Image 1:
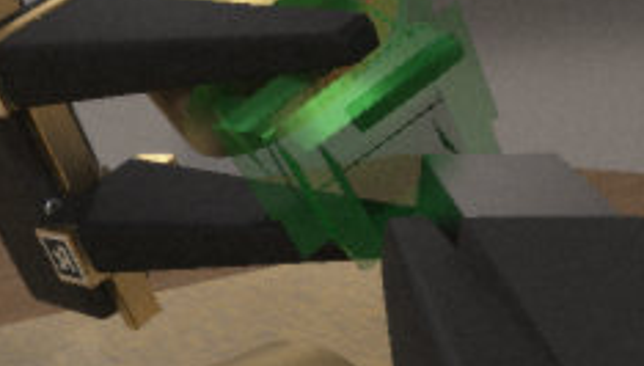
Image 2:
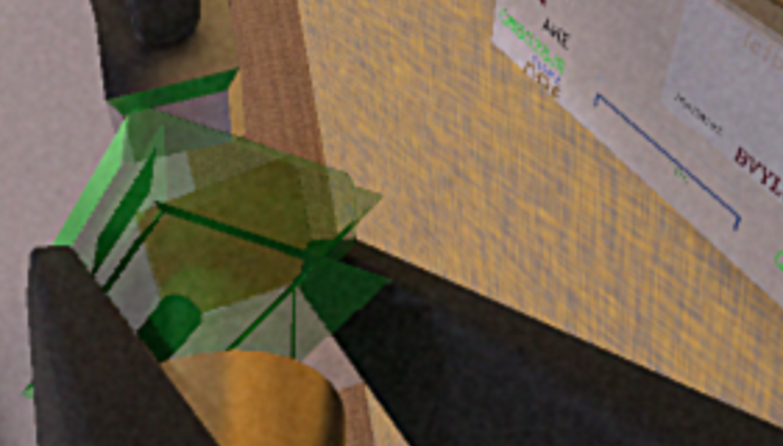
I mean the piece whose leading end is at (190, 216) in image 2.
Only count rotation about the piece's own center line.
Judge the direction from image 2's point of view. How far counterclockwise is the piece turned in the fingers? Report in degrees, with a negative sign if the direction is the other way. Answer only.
-12.9
